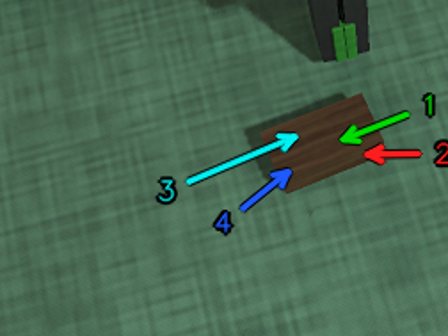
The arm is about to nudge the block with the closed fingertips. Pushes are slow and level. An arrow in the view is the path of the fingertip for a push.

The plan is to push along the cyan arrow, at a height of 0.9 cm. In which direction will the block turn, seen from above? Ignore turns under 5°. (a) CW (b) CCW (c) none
a
